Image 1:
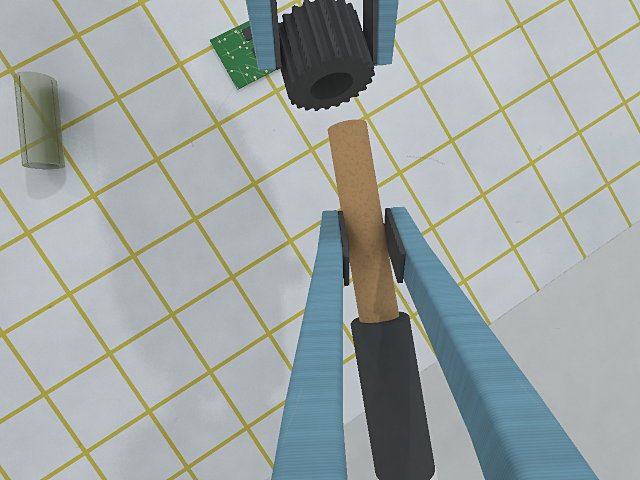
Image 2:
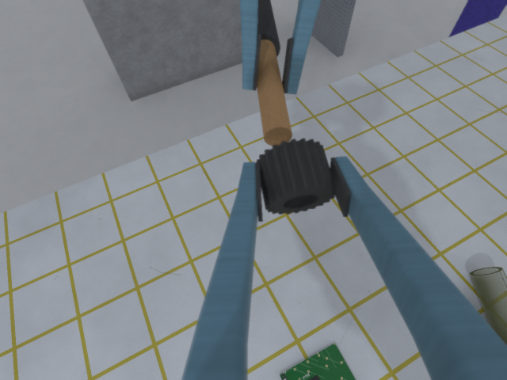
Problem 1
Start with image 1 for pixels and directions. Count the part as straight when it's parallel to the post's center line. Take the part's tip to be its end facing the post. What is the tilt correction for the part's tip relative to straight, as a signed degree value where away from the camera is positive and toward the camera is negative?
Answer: +7°
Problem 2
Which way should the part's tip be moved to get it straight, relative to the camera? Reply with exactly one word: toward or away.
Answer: away
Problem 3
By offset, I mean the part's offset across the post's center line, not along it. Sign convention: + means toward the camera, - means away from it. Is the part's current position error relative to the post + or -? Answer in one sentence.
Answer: The error is +.
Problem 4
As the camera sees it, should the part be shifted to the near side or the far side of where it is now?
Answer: the far side
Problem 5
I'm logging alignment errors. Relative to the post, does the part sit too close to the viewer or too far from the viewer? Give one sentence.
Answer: It sits too close to the viewer.
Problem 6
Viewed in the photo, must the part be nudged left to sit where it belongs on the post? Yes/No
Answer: No
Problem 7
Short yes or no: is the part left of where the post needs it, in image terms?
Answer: Yes
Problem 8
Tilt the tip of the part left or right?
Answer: Left
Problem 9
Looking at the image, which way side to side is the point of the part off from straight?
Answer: Right
